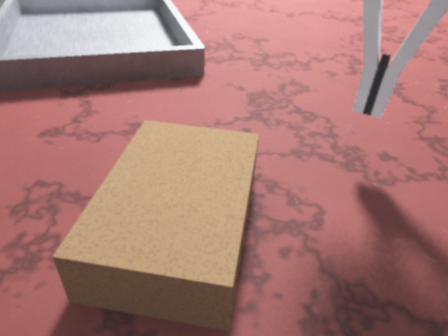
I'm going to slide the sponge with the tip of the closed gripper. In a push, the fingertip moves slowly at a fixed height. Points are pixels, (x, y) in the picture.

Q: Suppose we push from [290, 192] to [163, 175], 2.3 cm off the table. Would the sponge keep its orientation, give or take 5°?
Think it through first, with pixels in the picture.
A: In the picture, it goes mostly left.
The center of mass is at [178, 204]. Projected to the push's height, it's at [178, 193].
The push's line passes above the center of mass.
Pushing left, above the center of mass, turns it counterclockwise.
Answer: No
